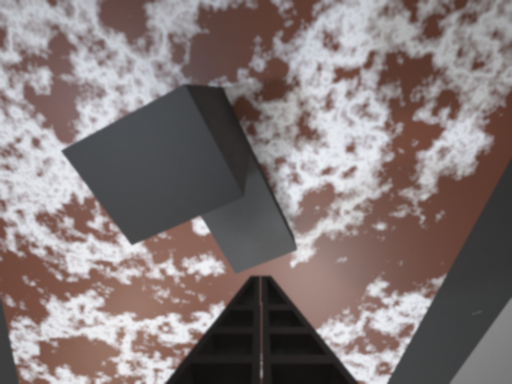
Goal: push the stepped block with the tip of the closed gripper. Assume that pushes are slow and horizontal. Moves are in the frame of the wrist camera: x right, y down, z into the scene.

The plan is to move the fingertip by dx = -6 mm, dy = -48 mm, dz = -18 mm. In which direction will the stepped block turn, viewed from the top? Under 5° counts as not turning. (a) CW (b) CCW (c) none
b

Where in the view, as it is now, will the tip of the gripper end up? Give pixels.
(242, 156)

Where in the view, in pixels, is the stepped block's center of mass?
(208, 171)
